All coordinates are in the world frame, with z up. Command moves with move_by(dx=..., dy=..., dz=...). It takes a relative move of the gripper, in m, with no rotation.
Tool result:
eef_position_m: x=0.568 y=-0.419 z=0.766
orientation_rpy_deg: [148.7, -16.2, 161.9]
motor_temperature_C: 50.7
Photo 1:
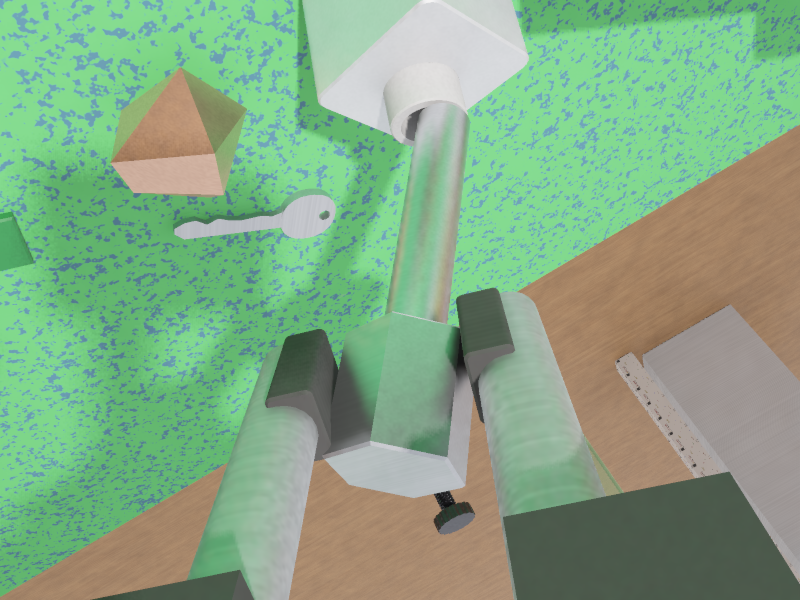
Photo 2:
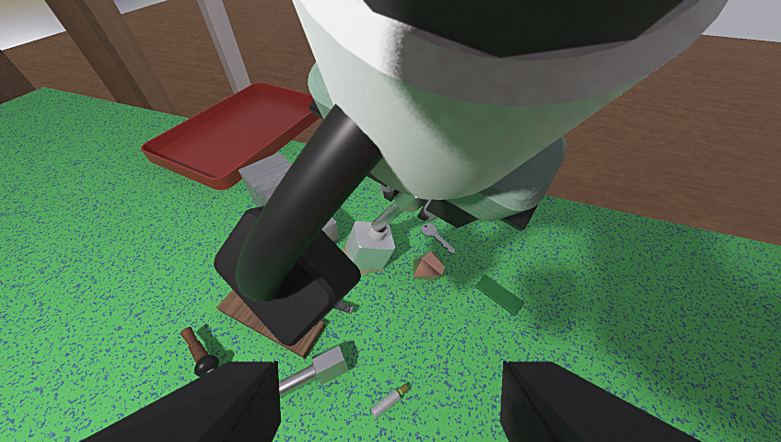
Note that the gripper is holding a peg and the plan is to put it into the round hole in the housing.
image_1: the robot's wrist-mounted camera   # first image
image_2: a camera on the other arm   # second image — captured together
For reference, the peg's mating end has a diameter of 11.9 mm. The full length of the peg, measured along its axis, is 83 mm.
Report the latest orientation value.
[148.7, -16.2, 161.9]
